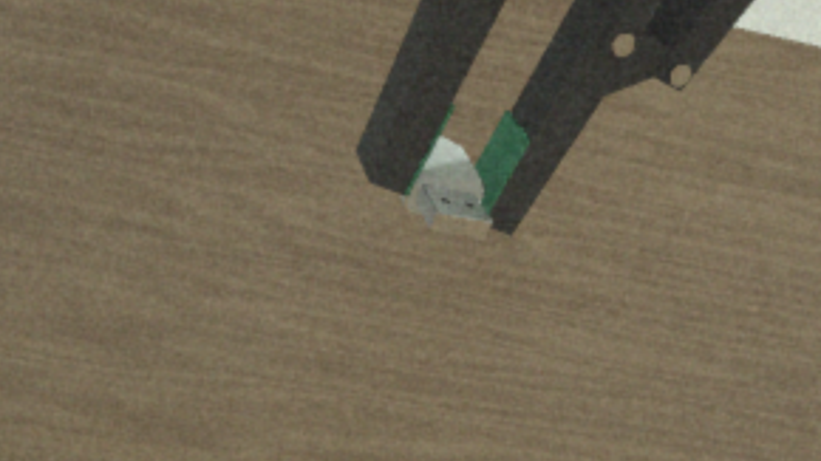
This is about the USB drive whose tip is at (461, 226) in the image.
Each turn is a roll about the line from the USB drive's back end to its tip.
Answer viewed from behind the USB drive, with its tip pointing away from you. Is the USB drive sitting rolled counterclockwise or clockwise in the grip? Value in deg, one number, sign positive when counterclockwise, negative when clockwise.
-10.1
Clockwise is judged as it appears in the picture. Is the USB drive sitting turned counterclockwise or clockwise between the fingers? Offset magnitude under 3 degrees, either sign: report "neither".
counterclockwise
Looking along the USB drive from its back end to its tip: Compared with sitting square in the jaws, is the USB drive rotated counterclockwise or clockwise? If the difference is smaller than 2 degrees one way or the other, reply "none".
clockwise
